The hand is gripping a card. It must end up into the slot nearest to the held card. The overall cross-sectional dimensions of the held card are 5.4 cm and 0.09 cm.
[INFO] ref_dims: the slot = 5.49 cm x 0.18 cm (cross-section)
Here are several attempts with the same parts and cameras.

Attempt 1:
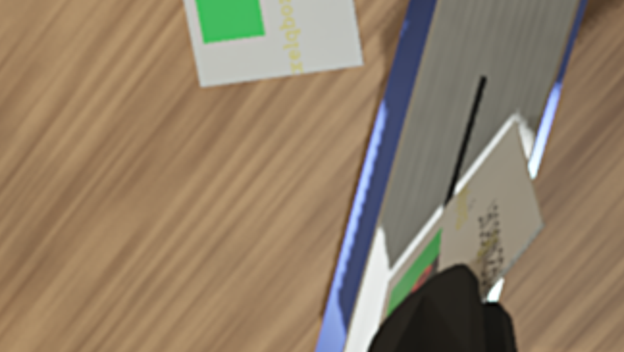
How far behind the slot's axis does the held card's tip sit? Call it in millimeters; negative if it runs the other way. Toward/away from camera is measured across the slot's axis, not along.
+5.5
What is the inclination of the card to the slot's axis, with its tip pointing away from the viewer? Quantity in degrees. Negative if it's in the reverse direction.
0
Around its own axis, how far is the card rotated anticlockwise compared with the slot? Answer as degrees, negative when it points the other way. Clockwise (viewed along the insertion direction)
-21
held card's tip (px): (451, 202)
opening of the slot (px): (455, 177)
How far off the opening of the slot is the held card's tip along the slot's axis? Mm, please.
Can't tell exactly from nearly end-on: probably 0 to 15 mm. A look from the side would settle it.

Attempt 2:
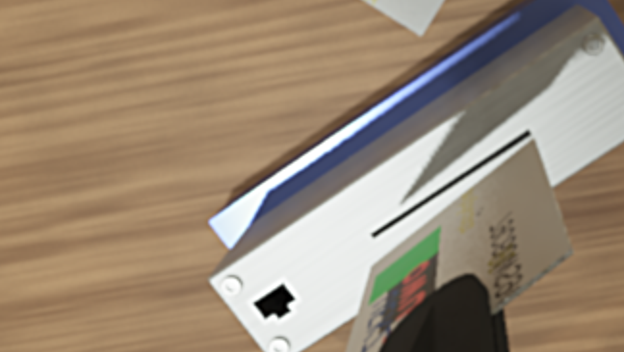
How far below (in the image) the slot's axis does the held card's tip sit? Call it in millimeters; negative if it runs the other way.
-2.9
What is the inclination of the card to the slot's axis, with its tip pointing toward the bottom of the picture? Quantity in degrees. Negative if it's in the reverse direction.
0
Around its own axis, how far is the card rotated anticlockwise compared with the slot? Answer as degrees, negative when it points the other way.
+5
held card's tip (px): (452, 203)
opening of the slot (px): (450, 185)
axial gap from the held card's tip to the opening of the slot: 28.3 mm
